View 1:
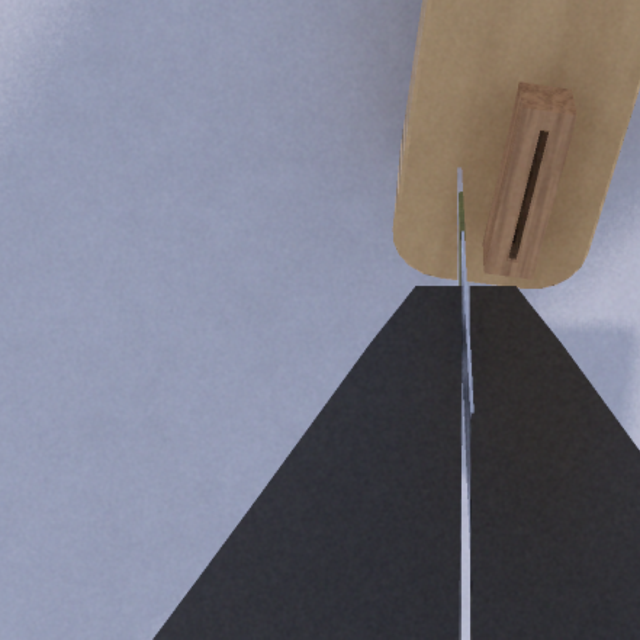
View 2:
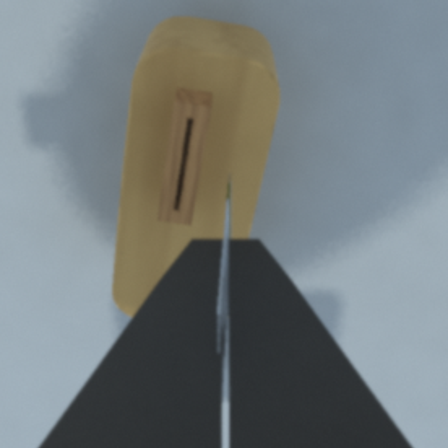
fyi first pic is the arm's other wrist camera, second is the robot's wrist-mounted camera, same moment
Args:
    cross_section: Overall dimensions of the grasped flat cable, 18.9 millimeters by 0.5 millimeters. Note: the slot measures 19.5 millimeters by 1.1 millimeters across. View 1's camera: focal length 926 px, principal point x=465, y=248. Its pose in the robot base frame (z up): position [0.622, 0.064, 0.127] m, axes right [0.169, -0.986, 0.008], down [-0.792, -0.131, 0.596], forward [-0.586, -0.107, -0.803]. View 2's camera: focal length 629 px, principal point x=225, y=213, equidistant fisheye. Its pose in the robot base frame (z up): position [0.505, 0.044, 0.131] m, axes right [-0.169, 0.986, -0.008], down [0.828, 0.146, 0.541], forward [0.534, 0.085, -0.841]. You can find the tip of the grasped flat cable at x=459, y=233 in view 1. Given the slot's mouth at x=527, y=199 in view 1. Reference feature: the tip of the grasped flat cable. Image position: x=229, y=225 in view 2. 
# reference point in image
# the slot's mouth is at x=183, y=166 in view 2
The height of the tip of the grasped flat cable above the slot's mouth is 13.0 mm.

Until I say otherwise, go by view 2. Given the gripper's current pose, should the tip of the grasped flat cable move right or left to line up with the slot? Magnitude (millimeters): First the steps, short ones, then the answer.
Tip at x=229, y=225, slot at x=183, y=166
Gap along the axis ≈ 13.0 mm
Pushed straight in, it lands at x=229, y=186
Its miss has a component of 48.1 px right
Scale that way ≈ 5.41 px/mm
Offset = 48.1 / 5.41 = 8.9 mm
So: 8.9 mm left
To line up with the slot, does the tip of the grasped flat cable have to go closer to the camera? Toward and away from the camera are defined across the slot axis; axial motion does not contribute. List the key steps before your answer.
View 2: tip at x=229, y=225, slot at x=183, y=166
View 1: tip at x=459, y=233, slot at x=527, y=199
Let g be the gap along the axis, d the offset away from view 2's camera, and s the offset to the right in view 2
s ≈ 8.9 mm
In view 2 it looks 8.6 mm out along the axis: 0.48 g + 0.87 d - 0.07 s = 8.6
In view 1 it looks 2.9 mm out along the axis: 0.56 g - 0.81 d - 0.17 s = 2.9
Solving: g = 12.9 mm, d = 3.5 mm
So: yes
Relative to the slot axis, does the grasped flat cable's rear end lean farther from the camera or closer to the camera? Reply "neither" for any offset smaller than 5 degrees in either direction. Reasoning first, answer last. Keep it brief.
Tip at x=229, y=225
20 mm back along its center line: x=225, y=289
If it were straight, that would be at x=229, y=303
The difference has a component of 12.6 px closer to the camera
At about 5.39 px/mm, that's 12.6 / 5.39 = 2.3 mm
Its rear end leans asin(2.3 / 20) = 7° that way, so its tip points farther from the camera
So: closer
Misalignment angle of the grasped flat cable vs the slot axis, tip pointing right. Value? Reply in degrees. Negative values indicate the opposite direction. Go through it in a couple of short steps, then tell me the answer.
Tip at x=229, y=225
20 mm back along its center line: x=225, y=289
If it were straight, that would be at x=229, y=303
The difference has a component of 5.4 px left
At about 7.04 px/mm, that's 5.4 / 7.04 = 0.8 mm
Its rear end leans asin(0.8 / 20) = 2° that way, so its tip points right
So: 2
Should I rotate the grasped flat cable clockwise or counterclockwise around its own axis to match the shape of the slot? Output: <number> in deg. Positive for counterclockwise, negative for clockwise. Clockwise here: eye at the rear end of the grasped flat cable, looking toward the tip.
-10
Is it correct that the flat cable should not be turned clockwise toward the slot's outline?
No
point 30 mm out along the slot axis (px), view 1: x=546, y=365
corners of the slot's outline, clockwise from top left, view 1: x=540, y=131, x=549, y=132, x=516, y=260, x=508, y=259
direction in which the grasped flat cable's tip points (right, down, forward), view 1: [-0.04, -0.69, 0.73]
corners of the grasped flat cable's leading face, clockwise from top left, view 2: x=228, y=174, x=231, y=175, x=230, y=271, x=228, y=271
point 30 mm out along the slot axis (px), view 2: x=169, y=267
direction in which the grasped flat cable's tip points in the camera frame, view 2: [0.04, -0.44, 0.90]
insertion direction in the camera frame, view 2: [0.01, -0.54, 0.84]
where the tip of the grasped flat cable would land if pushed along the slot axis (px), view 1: x=459, y=172
